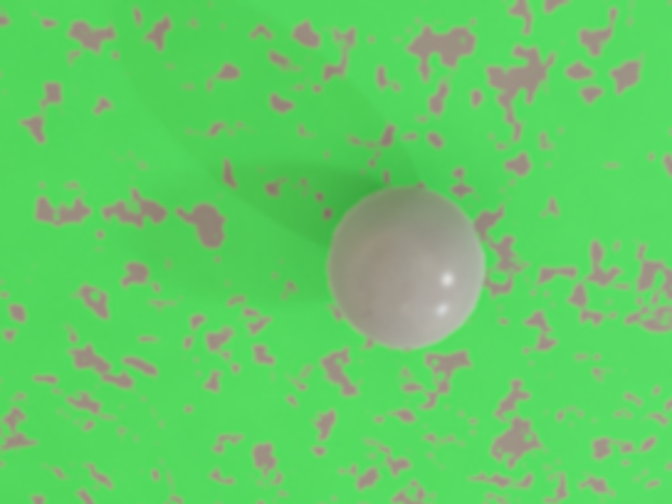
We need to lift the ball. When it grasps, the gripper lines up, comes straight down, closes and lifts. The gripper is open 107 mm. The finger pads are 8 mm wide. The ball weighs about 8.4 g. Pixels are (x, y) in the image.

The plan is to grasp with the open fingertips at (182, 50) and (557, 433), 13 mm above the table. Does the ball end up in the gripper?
Yes.
